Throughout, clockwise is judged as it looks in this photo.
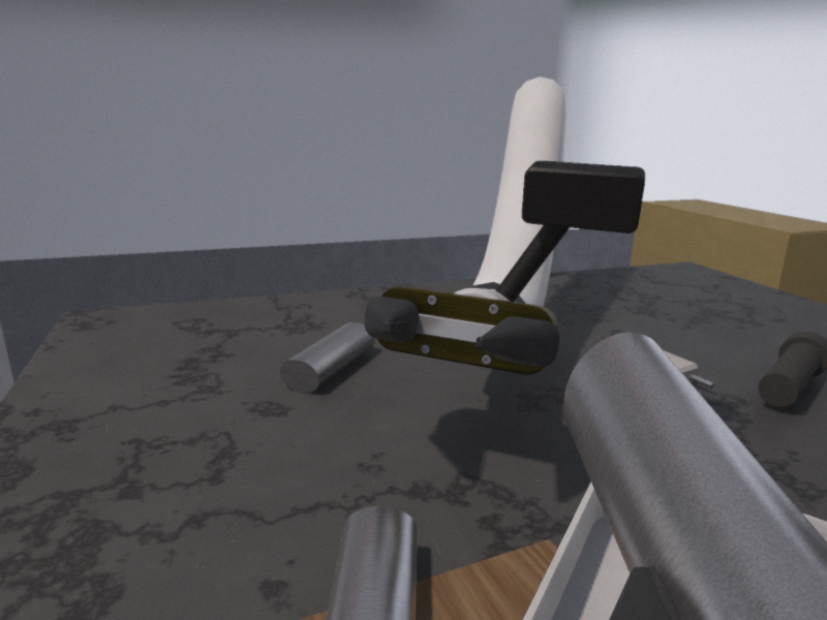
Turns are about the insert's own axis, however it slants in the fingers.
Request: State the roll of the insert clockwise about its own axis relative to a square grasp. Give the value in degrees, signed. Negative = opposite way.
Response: 10
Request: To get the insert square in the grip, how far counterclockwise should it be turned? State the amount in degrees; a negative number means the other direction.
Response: 10
